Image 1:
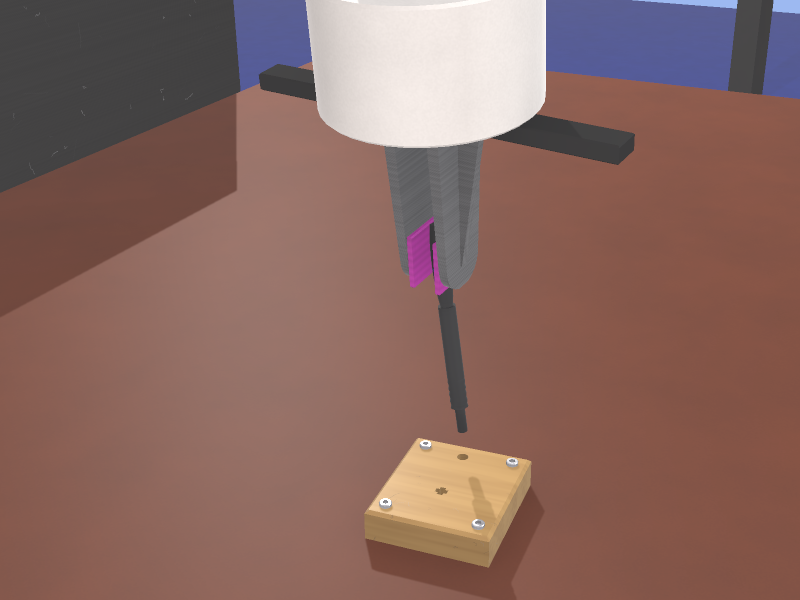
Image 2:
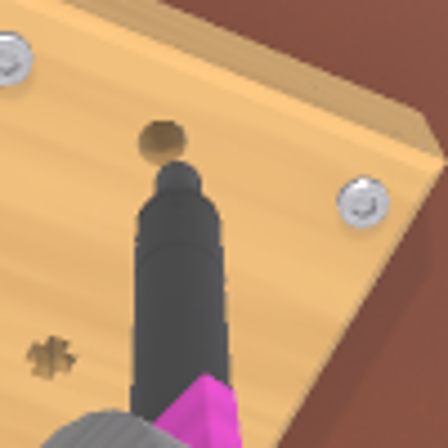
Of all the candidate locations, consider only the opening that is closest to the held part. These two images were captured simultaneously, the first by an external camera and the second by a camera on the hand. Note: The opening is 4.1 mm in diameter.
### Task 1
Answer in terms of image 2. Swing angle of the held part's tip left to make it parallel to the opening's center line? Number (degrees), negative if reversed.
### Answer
5
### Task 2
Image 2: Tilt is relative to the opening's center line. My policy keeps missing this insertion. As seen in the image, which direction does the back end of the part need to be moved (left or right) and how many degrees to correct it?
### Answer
Right, 5 degrees
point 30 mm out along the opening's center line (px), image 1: (463, 384)
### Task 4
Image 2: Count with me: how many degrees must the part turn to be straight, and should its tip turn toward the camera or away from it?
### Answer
8 degrees, toward the camera.
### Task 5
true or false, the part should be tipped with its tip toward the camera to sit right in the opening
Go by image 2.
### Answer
true
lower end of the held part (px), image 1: (462, 430)
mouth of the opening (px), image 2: (162, 142)
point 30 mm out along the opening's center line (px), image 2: (208, 327)
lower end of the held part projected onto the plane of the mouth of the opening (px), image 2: (163, 127)
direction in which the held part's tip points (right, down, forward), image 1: [0.13, 0.93, 0.34]
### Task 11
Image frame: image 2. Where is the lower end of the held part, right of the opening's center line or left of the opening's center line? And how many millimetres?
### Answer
right, 0.4 mm
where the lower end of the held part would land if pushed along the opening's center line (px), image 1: (462, 454)
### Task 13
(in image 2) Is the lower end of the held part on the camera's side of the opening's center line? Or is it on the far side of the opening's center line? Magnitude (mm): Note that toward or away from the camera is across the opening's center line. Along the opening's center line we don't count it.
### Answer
camera's side, 1.3 mm
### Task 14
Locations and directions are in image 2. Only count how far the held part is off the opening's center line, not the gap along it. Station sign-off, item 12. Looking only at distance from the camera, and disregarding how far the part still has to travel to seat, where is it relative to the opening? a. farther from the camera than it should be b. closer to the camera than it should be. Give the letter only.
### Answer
b
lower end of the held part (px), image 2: (177, 182)
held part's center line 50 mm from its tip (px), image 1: (445, 299)
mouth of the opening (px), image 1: (462, 456)
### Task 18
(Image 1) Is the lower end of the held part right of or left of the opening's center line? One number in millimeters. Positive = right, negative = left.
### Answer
-0.1
